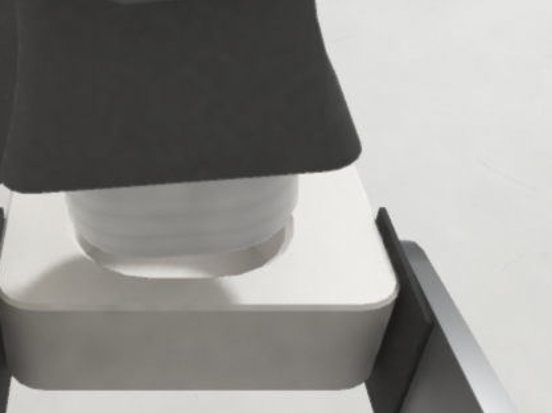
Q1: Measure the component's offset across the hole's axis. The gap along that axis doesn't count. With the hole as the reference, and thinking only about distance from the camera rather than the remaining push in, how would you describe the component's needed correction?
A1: Further from the camera
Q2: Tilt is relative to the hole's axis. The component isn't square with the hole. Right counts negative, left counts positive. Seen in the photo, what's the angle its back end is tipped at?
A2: 7°
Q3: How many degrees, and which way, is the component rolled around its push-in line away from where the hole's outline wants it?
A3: 2° clockwise.
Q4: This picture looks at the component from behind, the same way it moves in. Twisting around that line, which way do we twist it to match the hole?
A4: Counterclockwise.
